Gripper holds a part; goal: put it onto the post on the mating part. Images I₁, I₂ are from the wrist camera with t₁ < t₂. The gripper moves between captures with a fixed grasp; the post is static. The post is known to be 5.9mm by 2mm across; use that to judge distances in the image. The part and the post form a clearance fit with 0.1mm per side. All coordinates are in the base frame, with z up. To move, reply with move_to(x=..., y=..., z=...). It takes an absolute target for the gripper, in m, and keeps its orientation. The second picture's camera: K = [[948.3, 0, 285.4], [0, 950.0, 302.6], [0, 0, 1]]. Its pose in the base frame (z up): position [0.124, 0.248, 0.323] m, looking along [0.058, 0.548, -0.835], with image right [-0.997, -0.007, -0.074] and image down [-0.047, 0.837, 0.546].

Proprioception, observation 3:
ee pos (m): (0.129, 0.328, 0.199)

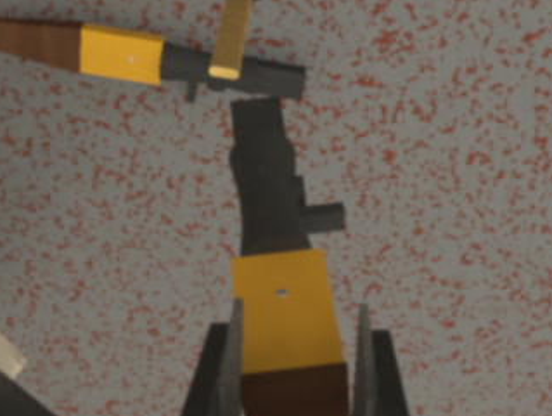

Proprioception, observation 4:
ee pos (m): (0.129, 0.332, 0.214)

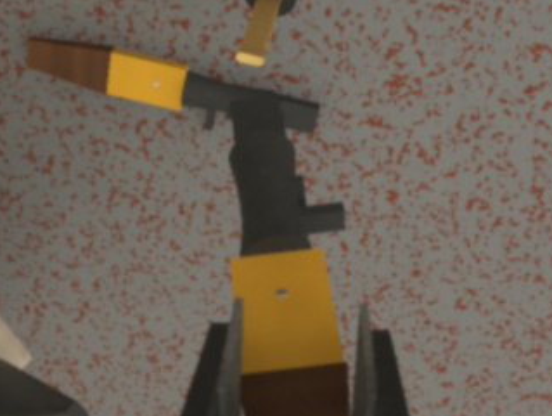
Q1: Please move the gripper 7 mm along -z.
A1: move_to(x=0.129, y=0.332, z=0.207)

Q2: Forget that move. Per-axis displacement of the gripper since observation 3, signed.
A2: (0.000, 0.004, 0.015)
